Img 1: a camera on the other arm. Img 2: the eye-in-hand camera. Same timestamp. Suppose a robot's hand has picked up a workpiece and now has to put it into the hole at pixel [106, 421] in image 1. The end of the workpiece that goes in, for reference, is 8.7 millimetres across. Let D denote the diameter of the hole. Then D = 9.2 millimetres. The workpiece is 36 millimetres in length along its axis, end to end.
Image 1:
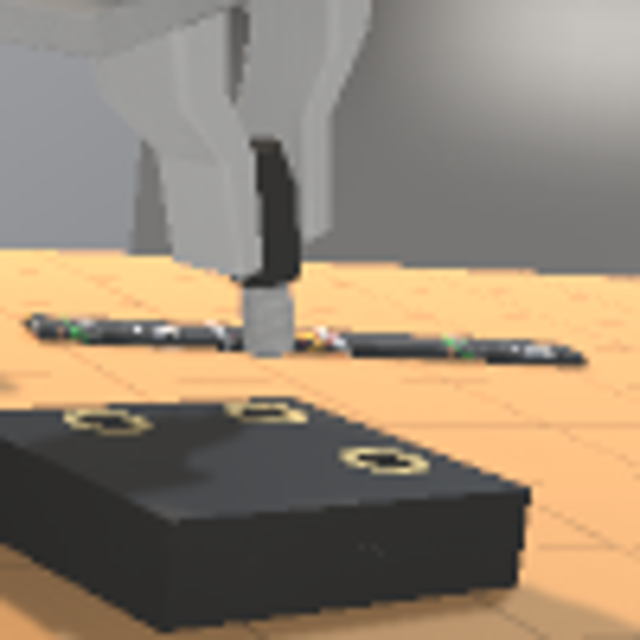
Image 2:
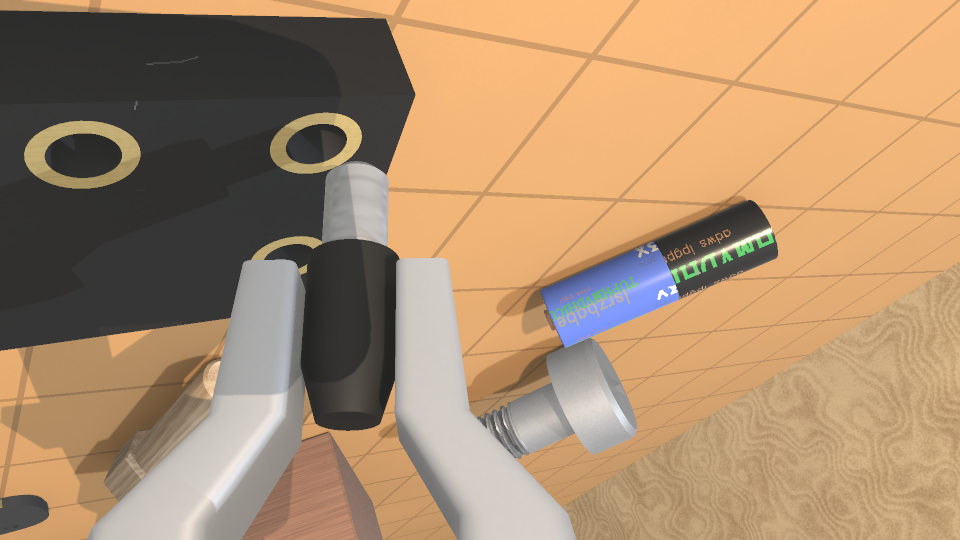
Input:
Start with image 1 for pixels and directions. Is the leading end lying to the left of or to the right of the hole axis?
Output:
right

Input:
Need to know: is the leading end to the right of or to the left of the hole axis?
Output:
right
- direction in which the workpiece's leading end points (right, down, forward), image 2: [-0.04, -0.89, 0.46]

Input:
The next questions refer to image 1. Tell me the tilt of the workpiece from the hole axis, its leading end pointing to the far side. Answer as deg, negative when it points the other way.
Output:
+14

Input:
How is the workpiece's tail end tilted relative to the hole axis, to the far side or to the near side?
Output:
near side
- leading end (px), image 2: (357, 173)
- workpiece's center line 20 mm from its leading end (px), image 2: (352, 302)
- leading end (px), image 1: (269, 352)
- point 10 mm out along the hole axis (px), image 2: (93, 218)
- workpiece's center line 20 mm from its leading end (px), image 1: (262, 239)

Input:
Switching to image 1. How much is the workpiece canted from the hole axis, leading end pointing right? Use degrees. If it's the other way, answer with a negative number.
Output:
+10

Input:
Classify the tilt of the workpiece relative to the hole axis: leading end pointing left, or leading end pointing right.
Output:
right
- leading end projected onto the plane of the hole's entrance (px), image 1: (264, 406)
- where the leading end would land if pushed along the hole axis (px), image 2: (341, 123)
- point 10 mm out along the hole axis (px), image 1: (112, 358)
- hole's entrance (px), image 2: (84, 156)
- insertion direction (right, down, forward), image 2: [-0.33, -0.84, 0.43]
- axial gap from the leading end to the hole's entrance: 9 mm

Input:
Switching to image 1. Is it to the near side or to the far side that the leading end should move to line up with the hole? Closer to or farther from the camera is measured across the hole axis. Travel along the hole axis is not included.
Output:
near side

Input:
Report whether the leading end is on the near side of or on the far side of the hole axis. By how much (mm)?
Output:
23 mm to the far side

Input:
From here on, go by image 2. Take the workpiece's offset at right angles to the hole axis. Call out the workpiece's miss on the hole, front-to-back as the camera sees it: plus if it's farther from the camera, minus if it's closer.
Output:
+3 mm

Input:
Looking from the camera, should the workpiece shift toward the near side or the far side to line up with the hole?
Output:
Near side
